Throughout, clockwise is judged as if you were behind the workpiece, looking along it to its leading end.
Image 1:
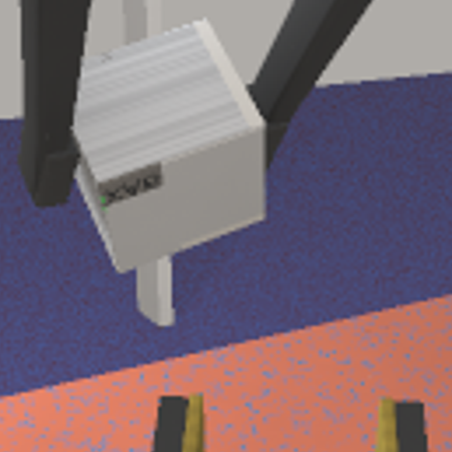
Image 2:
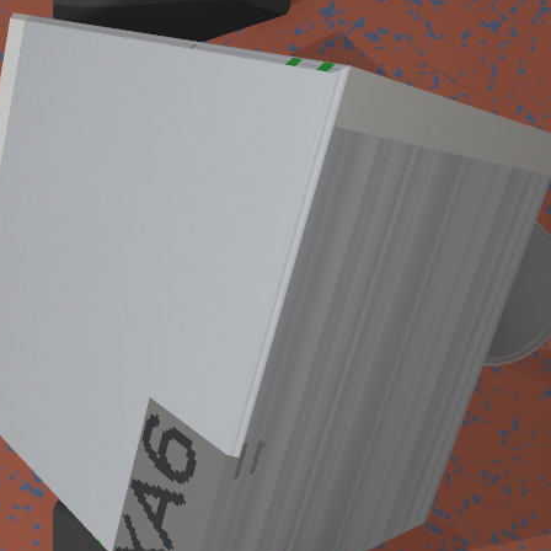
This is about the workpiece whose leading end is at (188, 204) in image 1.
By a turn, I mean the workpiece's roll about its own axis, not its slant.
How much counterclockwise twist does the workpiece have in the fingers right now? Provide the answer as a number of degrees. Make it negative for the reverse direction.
-19

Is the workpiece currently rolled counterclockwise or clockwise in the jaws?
Clockwise

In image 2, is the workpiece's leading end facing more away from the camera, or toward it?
Away
